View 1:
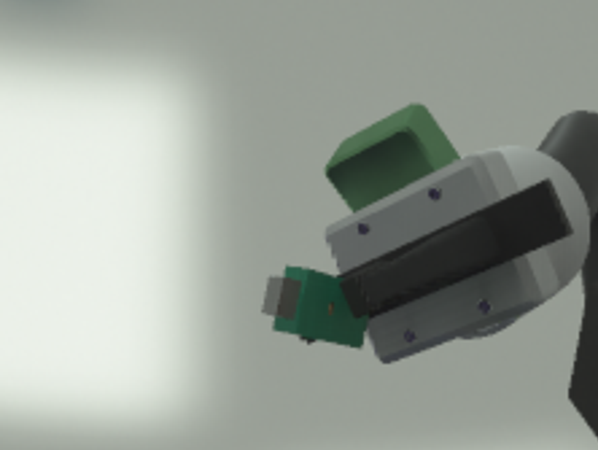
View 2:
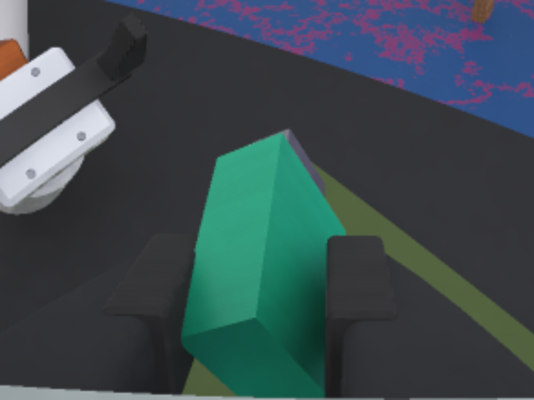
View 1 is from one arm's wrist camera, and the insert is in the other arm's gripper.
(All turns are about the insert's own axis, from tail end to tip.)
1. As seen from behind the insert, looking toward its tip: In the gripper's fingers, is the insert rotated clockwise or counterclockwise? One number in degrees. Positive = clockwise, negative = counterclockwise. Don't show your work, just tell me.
-26

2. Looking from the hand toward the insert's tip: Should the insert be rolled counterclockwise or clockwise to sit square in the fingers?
clockwise

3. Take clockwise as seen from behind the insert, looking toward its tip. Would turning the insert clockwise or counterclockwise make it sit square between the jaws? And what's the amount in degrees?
clockwise, 26°

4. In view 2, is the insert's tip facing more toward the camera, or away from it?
away
